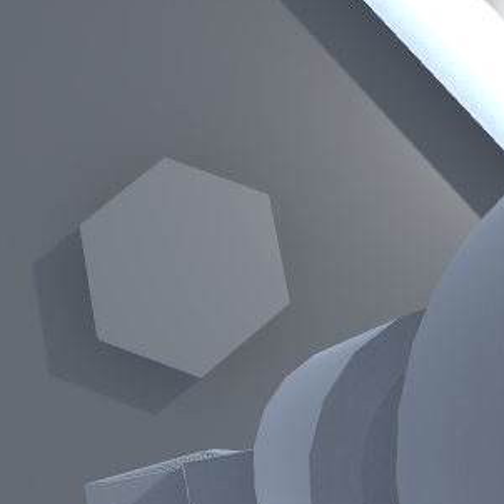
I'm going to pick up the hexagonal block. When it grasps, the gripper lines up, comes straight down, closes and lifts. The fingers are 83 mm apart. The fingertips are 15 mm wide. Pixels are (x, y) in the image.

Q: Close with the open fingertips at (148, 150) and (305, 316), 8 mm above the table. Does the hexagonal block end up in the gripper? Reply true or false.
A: true
